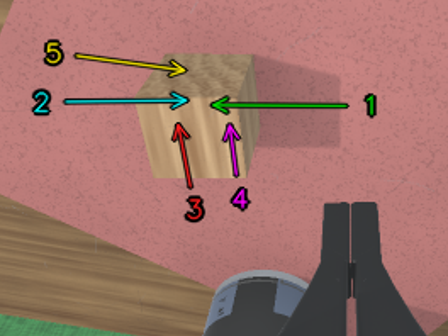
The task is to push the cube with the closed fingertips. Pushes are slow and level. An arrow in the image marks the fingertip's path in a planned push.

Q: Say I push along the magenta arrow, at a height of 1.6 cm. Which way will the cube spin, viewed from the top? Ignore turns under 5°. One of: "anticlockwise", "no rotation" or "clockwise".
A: anticlockwise
